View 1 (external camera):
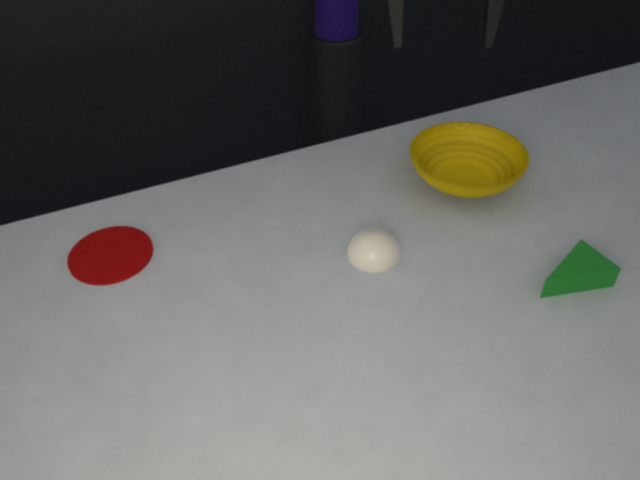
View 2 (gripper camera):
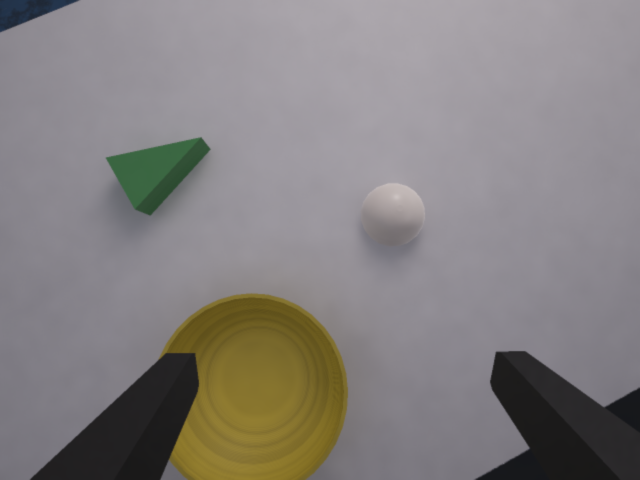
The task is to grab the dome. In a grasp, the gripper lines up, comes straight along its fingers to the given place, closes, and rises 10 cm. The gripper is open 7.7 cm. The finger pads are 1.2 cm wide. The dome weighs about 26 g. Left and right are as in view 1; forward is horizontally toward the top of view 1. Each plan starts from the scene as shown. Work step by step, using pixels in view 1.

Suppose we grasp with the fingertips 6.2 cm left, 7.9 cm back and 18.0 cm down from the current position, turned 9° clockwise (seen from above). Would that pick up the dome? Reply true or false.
Open fingertips: [337, 243] and [410, 252]
Their height above the table: 1.0 cm
Way in: clear.
The fingers overlap it by 1.9 cm from their tips.
Width at the pads: 5.1 cm
Once gripped, the pads press on it about 25° from head-on.
Weight: about 26 g
Center of mass: [373, 246]
The pads can hold that.
Answer: true

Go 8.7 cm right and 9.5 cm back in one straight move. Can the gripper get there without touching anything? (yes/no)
Path of the gripper's tip: [442, 48] to [565, 96]
Height above the table: 19.1 cm to 19.1 cm
Nothing is in the way.
Answer: yes

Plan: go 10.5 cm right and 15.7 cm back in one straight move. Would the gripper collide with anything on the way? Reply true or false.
Path of the gripper's tip: [442, 48] to [612, 137]
Height above the table: 19.1 cm to 19.1 cm
Nothing is in the way.
Answer: false
